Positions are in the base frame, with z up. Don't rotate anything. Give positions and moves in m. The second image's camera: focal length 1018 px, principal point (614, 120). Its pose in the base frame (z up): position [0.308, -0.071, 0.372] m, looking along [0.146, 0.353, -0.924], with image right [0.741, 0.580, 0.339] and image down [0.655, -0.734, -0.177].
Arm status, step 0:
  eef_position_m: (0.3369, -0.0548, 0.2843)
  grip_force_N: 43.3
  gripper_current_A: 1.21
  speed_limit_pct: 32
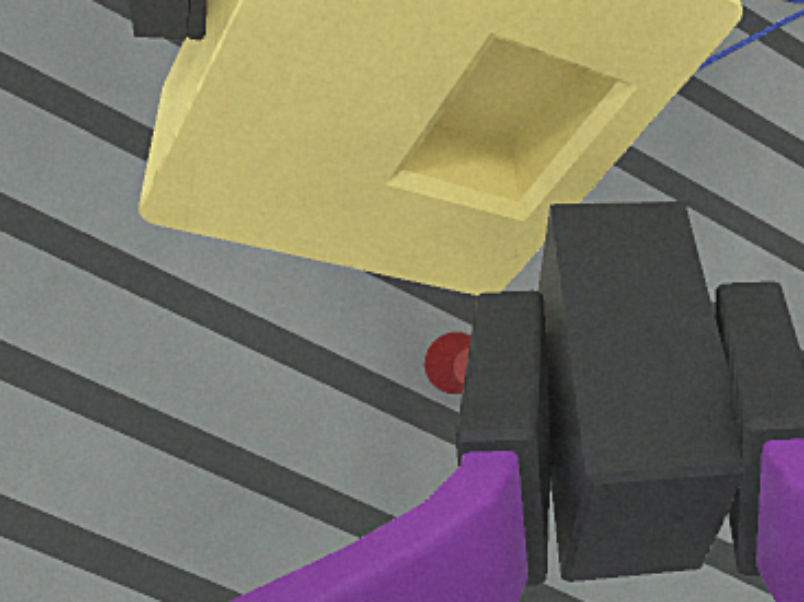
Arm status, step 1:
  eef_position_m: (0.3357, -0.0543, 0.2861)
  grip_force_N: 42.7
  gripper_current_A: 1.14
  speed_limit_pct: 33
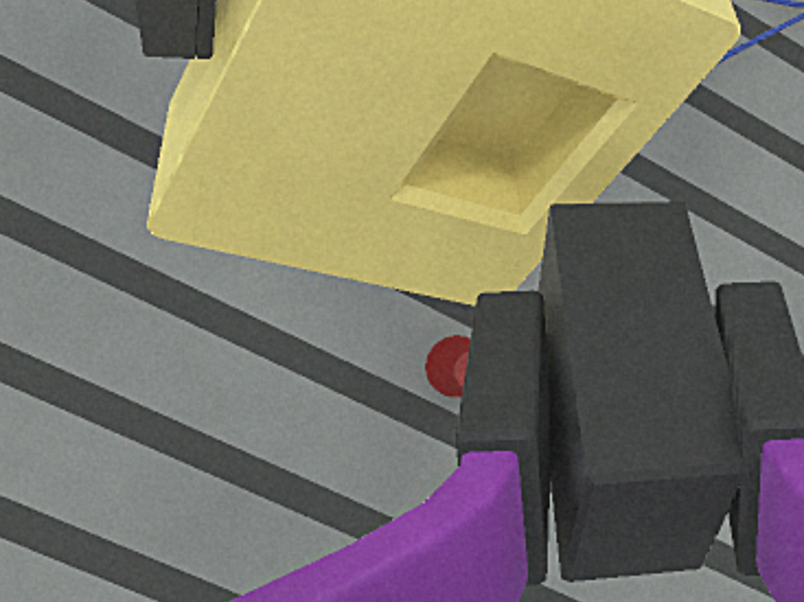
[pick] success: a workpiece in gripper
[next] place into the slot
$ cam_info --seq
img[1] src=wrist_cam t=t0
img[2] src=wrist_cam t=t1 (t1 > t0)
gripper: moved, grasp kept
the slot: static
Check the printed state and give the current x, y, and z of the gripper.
(0.3357, -0.0543, 0.2861)

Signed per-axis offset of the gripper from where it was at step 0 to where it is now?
(-0.0012, 0.0005, 0.0018)
